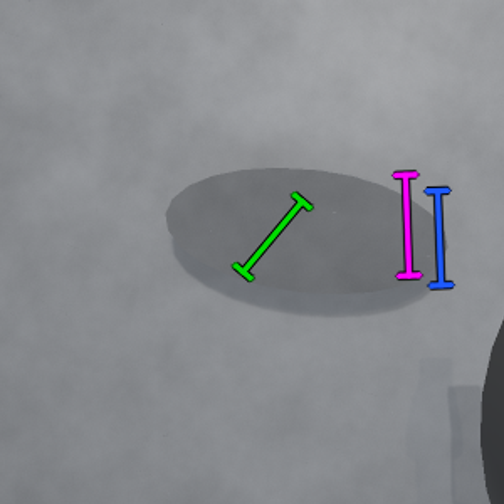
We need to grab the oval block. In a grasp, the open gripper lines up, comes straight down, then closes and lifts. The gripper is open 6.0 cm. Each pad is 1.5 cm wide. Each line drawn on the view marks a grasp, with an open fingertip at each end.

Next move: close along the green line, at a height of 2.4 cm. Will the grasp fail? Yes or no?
Yes
